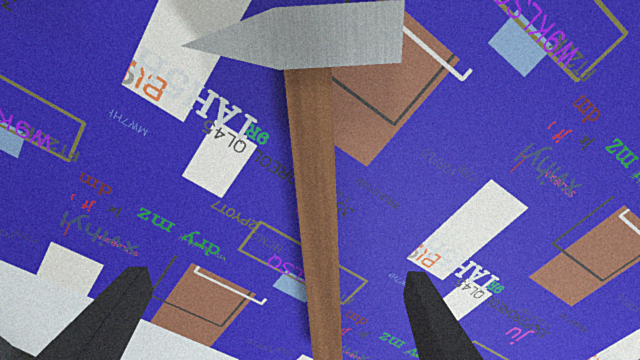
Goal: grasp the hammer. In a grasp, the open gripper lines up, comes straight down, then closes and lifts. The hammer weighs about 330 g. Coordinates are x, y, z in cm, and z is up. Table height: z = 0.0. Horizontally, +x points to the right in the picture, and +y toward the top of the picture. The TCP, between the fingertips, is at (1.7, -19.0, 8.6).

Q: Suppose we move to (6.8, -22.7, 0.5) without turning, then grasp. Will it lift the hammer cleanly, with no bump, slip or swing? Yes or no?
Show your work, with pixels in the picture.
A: Open fingertips: (311, 226) and (451, 229)
Their height above the table: 0.5 cm
Way in: a finger hits the hammer at (304, 245).
Answer: No

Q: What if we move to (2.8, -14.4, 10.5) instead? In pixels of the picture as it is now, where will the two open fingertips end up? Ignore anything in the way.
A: (110, 181) and (501, 190)

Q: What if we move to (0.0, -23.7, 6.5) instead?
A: (156, 324) and (343, 327)

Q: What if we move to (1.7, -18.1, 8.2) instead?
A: (149, 250) and (405, 255)

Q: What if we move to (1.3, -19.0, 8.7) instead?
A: (137, 280) and (394, 284)

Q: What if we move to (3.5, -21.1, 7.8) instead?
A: (222, 305) and (441, 308)

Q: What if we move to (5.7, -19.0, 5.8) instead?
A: (280, 226) and (486, 231)

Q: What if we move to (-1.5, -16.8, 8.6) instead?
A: (21, 224) and (305, 229)
